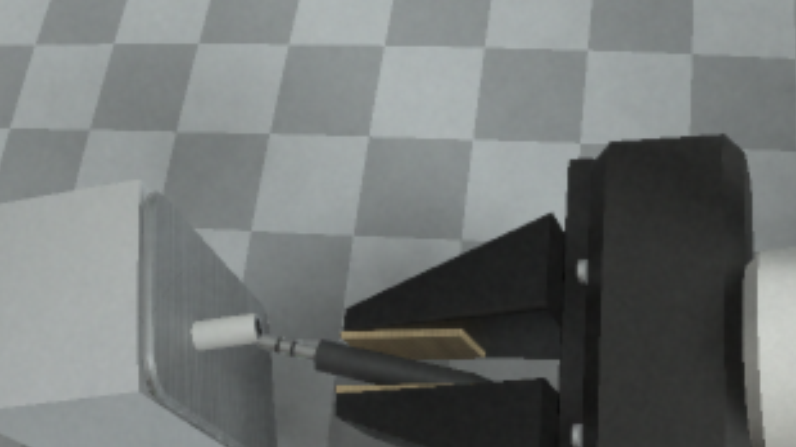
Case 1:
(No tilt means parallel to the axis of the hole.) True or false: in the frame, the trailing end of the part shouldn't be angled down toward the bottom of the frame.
True

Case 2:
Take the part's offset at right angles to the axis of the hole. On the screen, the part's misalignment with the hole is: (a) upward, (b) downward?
(b) downward

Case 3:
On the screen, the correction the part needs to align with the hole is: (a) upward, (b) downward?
(a) upward
